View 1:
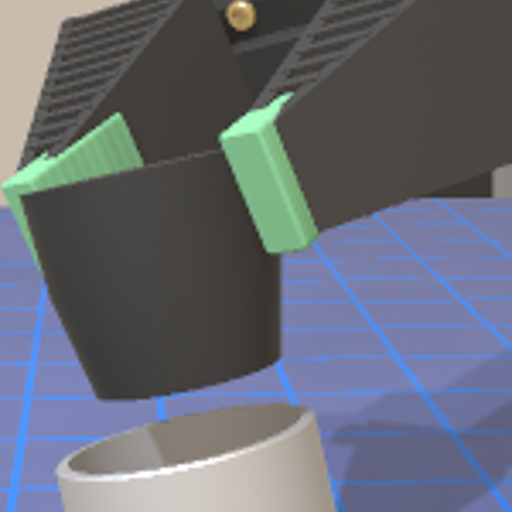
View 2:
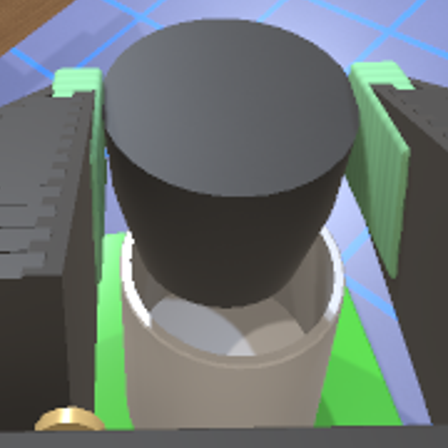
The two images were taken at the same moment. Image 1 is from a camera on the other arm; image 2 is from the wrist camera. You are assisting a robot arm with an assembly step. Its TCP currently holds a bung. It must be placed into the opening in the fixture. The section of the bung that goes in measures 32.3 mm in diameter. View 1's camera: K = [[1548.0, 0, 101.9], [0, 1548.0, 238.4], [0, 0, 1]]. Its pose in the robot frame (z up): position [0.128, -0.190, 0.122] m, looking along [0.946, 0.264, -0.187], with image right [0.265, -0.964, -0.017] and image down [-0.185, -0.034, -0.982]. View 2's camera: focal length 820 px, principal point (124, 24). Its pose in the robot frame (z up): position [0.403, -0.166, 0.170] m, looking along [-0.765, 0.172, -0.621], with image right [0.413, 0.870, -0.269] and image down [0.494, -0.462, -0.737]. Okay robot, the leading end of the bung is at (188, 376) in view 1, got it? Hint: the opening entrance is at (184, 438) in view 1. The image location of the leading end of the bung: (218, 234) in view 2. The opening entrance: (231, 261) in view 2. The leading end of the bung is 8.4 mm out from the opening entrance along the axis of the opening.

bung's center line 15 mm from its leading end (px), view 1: (164, 269)
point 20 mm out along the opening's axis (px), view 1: (152, 297)
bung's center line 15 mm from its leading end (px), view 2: (223, 168)
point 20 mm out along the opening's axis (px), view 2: (238, 179)
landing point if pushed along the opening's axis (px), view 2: (216, 267)
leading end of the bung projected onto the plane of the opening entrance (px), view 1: (201, 435)

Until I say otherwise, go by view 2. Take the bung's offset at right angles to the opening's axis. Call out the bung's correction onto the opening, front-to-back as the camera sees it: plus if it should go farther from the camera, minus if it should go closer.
+1.3 mm

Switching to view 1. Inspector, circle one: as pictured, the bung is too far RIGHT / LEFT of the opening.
Right

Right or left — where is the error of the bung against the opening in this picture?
Right
